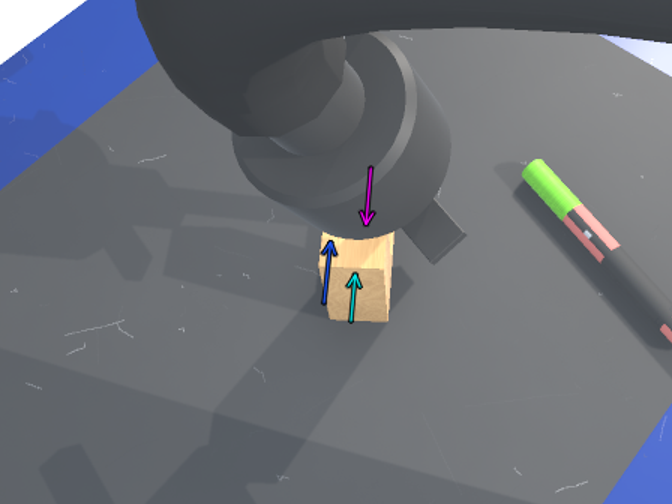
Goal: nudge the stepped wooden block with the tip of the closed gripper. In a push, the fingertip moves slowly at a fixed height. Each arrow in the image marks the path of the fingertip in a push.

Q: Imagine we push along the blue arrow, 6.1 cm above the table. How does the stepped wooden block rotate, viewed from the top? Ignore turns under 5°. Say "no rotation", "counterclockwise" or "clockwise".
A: clockwise
